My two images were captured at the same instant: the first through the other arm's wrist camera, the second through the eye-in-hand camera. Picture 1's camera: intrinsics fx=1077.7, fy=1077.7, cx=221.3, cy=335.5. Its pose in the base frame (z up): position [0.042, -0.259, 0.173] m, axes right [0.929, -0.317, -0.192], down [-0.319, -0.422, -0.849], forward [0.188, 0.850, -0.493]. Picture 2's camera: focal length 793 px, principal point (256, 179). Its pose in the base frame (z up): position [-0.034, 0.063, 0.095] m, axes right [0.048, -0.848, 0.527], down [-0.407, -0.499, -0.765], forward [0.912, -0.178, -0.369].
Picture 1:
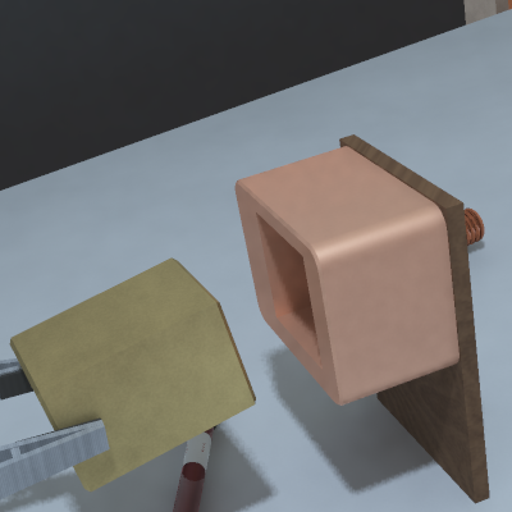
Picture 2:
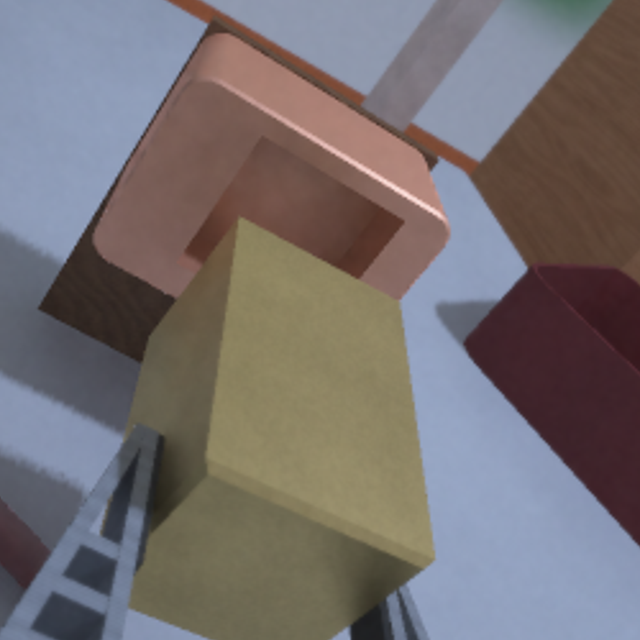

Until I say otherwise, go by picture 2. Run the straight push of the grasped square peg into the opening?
Not yet. Swing the grasped square peg's rear end 8 degrees to the near side, pivoting on its tip. Move the grasped square peg 3 mm right and 4 mm to the near side. Then guide it straight in.
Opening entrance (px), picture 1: (288, 289)
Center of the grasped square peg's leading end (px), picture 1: (216, 327)
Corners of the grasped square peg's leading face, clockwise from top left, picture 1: (177, 260), (219, 302), (255, 397), (213, 349)
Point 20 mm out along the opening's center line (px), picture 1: (227, 310)
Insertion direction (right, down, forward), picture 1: [0.93, -0.32, 0.19]
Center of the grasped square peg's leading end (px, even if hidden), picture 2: (271, 315)
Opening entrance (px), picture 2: (288, 242)
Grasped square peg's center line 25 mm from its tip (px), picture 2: (264, 411)
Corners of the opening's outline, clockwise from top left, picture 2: (262, 135), (405, 221), (312, 338), (176, 263)
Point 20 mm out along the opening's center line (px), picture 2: (287, 289)
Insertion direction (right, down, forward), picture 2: [0.05, -0.41, 0.91]
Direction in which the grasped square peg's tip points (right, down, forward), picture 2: [0.06, -0.53, 0.84]
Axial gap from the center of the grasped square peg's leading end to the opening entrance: 24 mm
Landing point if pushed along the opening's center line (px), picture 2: (274, 256)
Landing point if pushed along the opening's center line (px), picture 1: (290, 302)
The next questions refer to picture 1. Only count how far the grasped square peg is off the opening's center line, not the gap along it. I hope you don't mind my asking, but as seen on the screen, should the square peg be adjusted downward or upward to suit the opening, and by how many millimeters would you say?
Upward, 4 mm
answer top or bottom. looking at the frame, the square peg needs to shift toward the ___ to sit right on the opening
top
